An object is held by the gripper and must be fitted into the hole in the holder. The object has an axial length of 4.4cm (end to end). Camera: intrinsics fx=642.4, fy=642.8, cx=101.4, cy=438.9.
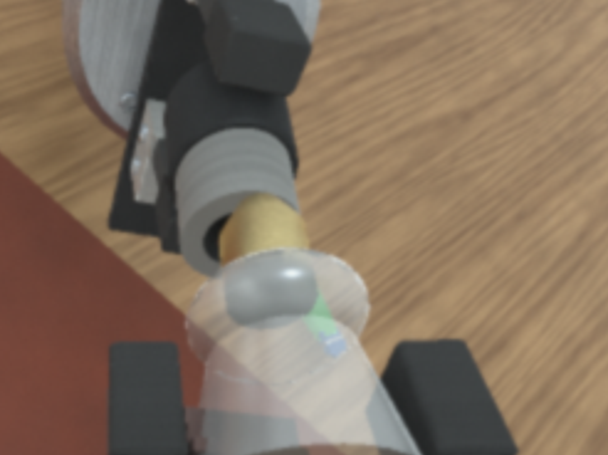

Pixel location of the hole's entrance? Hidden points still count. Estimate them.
(240, 239)
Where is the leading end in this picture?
(257, 211)
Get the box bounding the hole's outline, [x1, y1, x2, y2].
[202, 210, 278, 265]
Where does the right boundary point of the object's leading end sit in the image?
(281, 205)
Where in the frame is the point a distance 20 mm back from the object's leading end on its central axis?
(274, 322)
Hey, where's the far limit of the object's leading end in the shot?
(259, 227)
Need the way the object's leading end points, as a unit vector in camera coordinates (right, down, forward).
[0.01, -0.88, 0.47]
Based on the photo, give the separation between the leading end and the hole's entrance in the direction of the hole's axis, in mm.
8
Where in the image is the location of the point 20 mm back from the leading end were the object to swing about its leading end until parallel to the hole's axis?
(274, 322)
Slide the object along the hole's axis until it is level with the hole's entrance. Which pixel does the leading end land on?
(252, 173)
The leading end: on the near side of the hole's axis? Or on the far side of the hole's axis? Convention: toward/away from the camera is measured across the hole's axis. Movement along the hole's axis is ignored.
Near side
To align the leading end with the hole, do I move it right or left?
Left
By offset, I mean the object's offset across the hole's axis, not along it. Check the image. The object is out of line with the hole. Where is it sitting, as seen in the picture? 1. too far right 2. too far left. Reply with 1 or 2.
1
